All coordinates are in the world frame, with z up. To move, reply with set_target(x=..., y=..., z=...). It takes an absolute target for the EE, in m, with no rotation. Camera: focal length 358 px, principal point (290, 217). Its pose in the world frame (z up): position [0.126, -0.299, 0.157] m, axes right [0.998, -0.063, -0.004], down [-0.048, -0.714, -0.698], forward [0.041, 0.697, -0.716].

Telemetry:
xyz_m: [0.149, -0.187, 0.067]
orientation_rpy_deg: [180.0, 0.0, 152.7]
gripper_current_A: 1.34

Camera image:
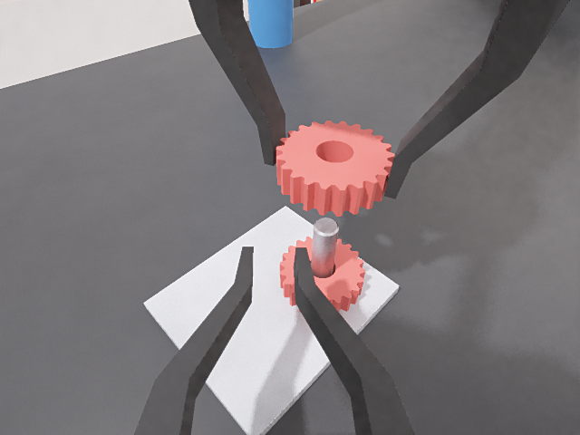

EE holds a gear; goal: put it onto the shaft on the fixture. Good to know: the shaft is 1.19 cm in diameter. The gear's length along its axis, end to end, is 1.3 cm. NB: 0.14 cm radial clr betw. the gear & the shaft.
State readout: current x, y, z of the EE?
[0.149, -0.187, 0.067]
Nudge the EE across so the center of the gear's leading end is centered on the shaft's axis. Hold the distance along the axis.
set_target(x=0.148, y=-0.188, z=0.067)
